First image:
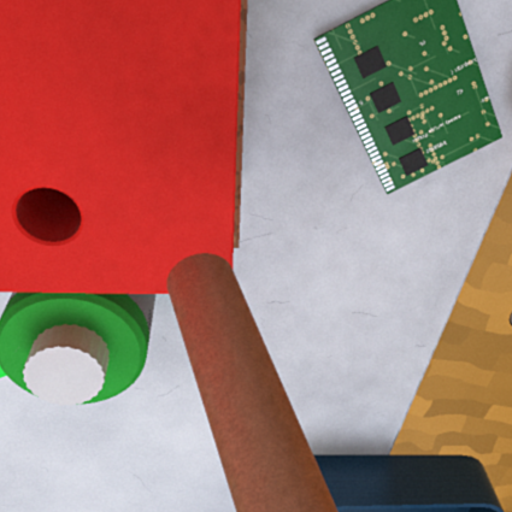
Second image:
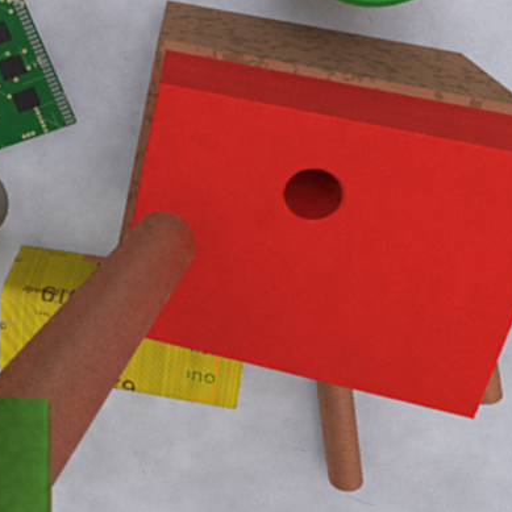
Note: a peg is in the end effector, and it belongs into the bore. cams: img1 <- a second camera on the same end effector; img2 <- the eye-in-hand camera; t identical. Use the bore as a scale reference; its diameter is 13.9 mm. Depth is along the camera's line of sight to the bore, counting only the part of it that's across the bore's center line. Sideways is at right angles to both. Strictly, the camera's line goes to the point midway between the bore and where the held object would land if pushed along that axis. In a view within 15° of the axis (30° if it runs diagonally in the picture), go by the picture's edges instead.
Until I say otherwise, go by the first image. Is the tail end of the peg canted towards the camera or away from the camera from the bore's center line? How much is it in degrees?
3° away

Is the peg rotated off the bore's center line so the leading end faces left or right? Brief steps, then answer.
Leading end at (200, 280)
50 mm back along its center line: (273, 475)
If it were straight, that would be at (193, 459)
The difference has a component of 85.9 px right
At about 6.79 px/mm, that's 85.9 / 6.79 = 12.7 mm
Its tail end leans asin(12.7 / 50) = 15° that way, so its leading end points left
Answer: Left
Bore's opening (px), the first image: (48, 216)
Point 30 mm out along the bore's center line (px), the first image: (16, 281)
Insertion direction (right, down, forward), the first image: [-0.21, -0.53, 0.82]
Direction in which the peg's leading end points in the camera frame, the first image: [-0.41, -0.61, 0.68]
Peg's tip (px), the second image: (164, 241)
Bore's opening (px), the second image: (313, 195)
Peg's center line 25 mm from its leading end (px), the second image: (129, 288)
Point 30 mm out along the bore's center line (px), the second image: (334, 260)
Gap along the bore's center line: 33.1 mm
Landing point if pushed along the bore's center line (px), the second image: (170, 176)
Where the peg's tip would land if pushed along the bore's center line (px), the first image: (203, 212)
